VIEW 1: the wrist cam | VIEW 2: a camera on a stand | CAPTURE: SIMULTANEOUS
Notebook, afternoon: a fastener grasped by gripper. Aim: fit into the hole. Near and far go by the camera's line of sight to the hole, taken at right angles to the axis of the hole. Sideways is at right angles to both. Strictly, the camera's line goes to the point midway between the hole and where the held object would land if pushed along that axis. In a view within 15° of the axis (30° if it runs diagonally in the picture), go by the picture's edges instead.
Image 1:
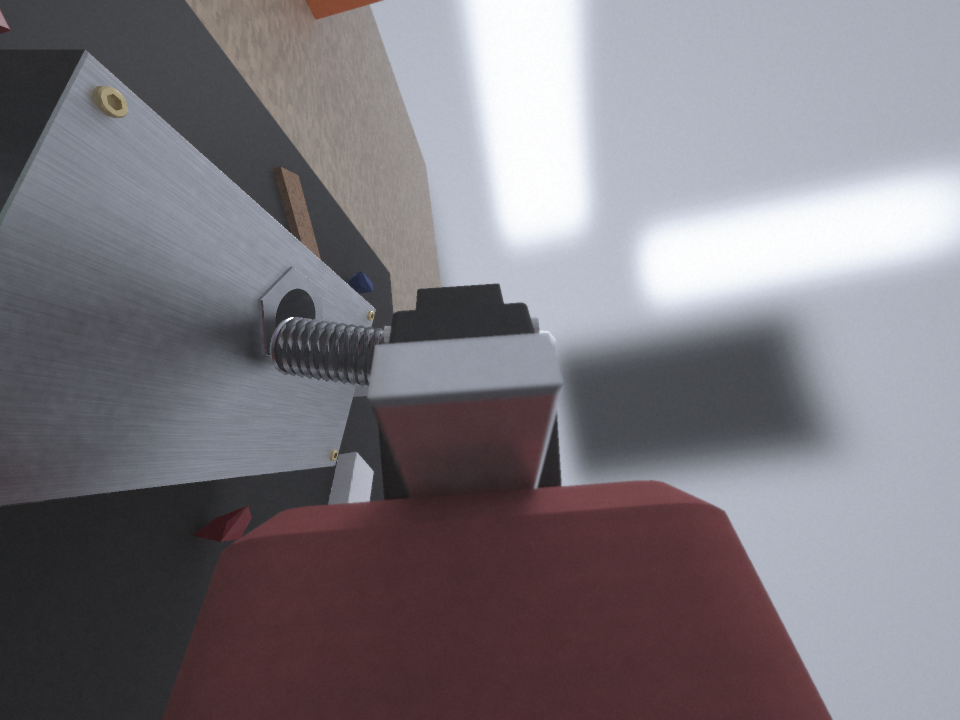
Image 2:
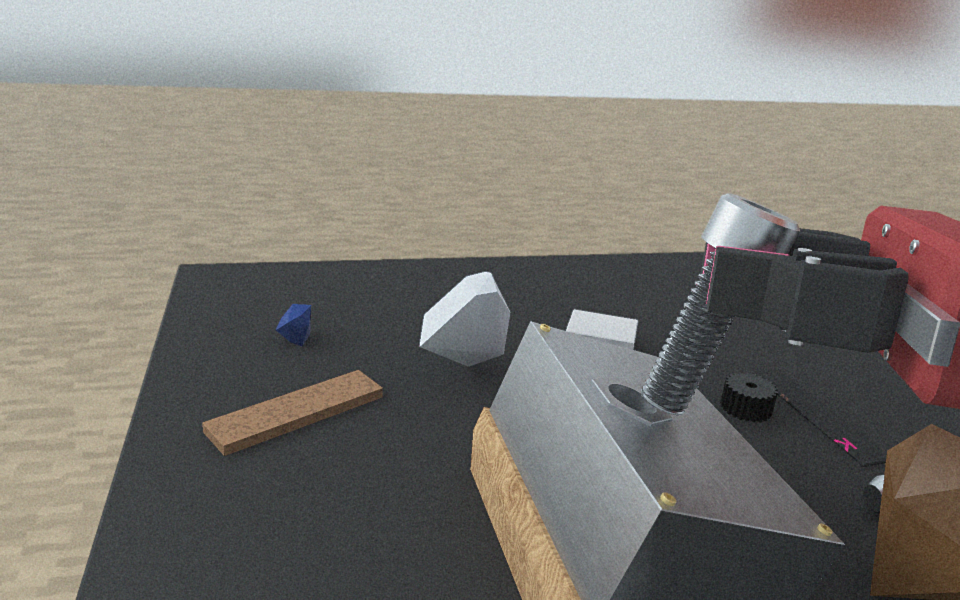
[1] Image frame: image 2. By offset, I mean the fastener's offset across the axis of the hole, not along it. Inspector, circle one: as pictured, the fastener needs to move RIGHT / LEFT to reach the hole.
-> Left

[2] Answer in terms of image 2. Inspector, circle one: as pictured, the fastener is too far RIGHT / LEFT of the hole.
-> Right
